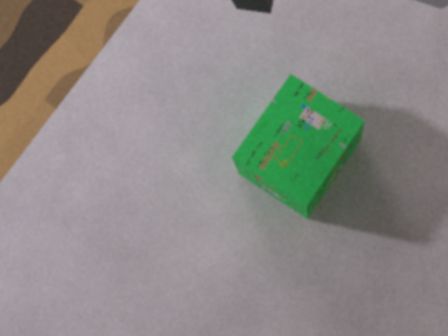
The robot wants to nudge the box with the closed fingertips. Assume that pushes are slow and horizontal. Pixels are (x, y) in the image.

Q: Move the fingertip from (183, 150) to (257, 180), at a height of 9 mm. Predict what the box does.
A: It slides, and turns counterclockwise by about 20° (seen from above).

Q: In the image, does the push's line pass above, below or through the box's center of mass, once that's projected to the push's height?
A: Below it

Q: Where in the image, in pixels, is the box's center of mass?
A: (299, 148)

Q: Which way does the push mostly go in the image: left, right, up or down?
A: right
